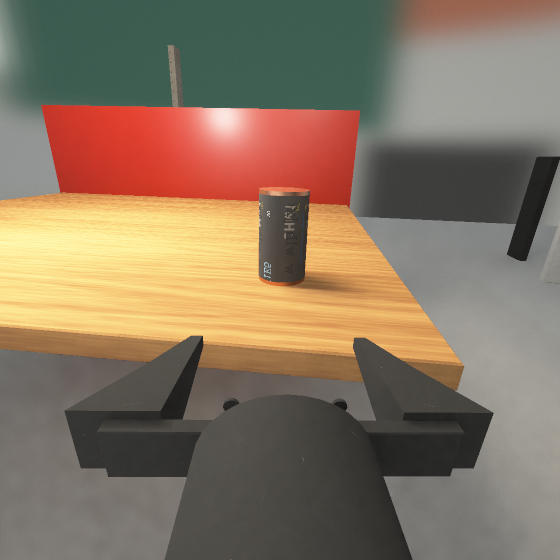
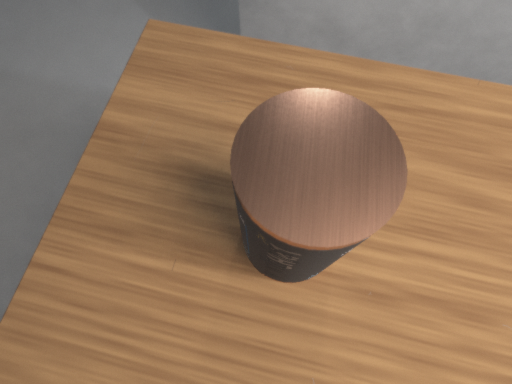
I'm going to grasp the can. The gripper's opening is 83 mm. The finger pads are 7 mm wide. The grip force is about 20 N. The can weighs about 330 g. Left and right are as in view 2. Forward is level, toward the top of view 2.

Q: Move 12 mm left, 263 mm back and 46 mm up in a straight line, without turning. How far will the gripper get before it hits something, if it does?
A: About 244 mm
